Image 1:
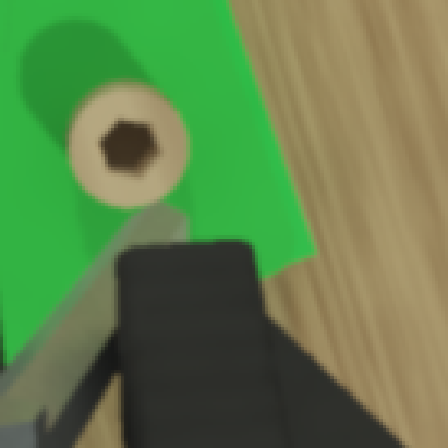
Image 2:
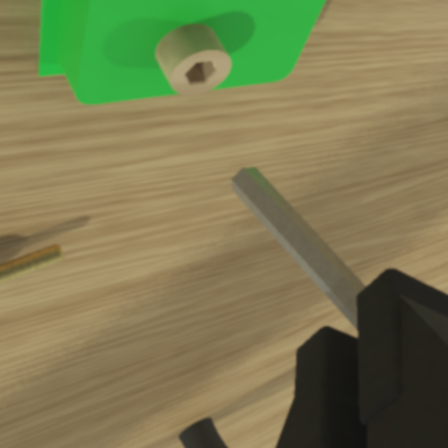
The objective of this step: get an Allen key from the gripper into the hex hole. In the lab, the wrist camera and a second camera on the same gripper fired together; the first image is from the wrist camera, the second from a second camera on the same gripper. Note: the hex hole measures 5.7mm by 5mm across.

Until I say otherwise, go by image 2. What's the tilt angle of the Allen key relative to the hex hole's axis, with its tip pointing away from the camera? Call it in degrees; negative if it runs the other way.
6.0
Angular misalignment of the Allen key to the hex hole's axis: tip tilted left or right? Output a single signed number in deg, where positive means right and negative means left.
-10.6
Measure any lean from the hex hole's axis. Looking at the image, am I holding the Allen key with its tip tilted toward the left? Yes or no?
Yes
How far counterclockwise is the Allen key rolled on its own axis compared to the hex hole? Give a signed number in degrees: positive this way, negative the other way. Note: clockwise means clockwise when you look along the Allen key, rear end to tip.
-15.9
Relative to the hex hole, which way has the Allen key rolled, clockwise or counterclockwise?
clockwise
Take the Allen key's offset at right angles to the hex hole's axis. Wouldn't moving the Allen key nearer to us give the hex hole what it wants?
No
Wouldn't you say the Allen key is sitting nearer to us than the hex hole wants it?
Yes
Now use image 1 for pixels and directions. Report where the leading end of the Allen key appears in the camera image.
(160, 230)
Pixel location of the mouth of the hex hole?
(128, 148)
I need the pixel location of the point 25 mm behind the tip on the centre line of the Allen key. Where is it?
(109, 304)
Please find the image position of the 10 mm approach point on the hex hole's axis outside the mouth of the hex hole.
(136, 168)
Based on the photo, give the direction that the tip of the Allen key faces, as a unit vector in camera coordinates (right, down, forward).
[0.18, -0.07, 0.98]
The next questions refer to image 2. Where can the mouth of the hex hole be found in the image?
(201, 73)
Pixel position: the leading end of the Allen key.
(242, 177)
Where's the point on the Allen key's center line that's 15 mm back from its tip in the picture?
(300, 240)
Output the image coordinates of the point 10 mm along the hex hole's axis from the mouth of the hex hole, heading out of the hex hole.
(227, 117)
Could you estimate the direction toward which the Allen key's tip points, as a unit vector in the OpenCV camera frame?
[-0.66, -0.65, 0.37]
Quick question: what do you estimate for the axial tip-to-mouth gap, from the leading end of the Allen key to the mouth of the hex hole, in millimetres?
21.8
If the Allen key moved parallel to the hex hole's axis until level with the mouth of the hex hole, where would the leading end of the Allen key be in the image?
(184, 75)
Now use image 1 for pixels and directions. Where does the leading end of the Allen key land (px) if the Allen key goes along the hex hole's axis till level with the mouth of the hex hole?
(141, 179)
